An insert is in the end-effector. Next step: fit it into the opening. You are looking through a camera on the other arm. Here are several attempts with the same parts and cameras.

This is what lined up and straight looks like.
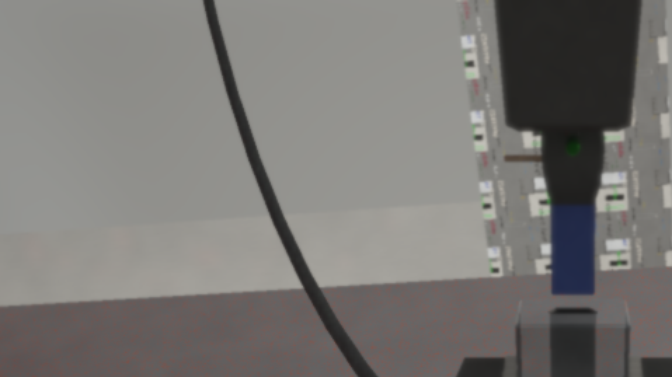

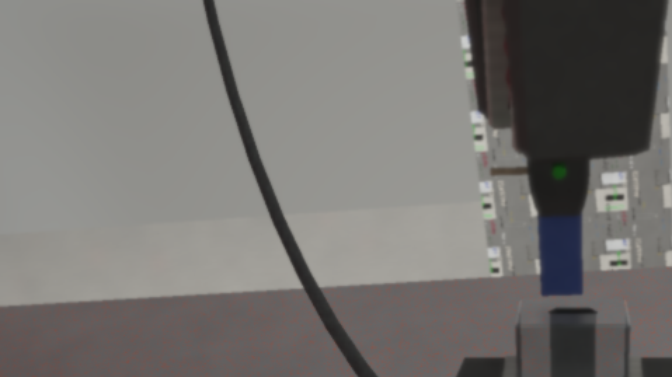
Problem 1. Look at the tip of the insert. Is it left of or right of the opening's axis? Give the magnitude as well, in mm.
1.5 mm left

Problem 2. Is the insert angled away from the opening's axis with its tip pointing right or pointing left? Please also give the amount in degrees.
1.0° right

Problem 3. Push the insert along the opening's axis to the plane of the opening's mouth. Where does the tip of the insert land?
[561, 302]

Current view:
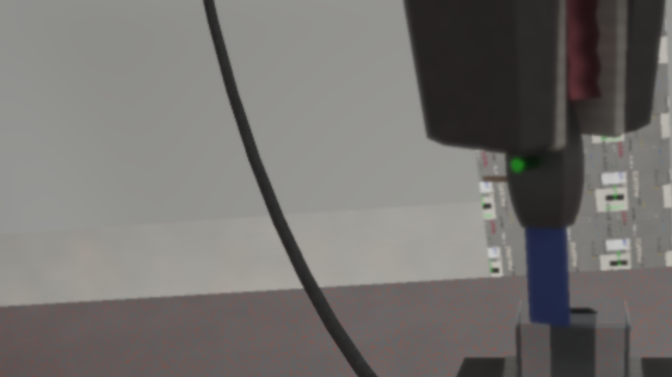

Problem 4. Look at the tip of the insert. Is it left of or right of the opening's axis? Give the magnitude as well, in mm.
2.8 mm left

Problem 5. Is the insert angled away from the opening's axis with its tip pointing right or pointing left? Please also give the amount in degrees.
1.8° right

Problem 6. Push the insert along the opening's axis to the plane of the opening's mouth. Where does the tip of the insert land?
[552, 331]

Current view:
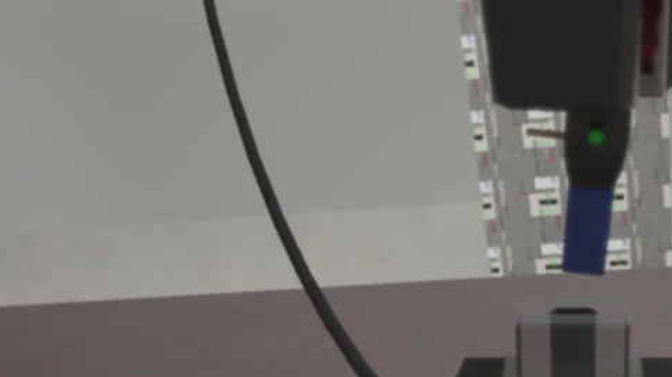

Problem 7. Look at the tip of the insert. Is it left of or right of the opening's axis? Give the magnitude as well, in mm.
1.4 mm right

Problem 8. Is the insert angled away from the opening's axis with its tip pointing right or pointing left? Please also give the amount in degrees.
5.1° left

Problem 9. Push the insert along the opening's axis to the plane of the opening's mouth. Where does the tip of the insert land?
[582, 310]

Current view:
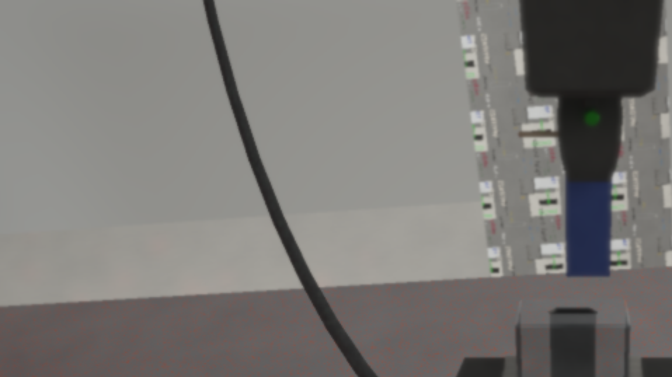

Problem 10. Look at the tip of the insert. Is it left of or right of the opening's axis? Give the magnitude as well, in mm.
2.0 mm right

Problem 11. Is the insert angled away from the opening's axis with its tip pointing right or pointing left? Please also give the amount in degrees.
0.1° left

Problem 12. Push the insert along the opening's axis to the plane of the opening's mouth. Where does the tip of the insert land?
[587, 316]

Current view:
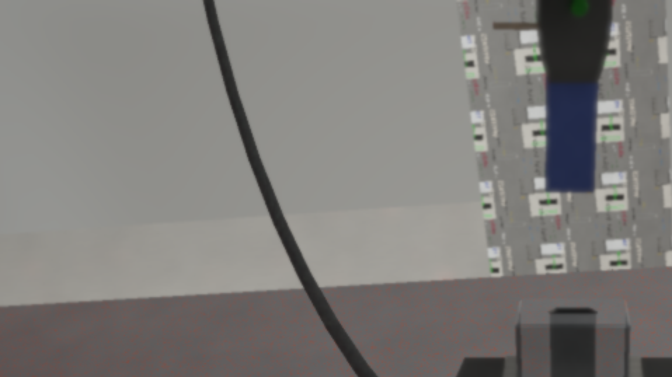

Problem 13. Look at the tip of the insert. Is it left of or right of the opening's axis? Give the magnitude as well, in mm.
0.4 mm left

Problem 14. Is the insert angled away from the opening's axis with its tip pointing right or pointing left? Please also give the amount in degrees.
1.4° left

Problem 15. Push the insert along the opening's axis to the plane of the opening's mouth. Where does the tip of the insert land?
[569, 331]

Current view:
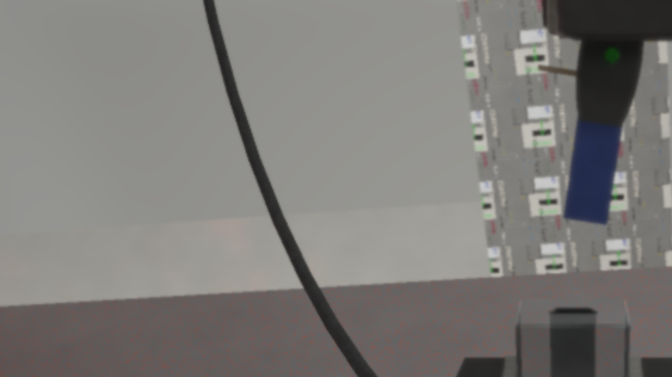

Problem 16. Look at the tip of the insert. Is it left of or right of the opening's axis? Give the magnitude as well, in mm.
1.6 mm right

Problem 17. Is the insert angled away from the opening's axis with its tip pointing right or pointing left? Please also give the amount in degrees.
8.4° left

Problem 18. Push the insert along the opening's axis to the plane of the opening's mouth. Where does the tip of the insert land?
[584, 307]
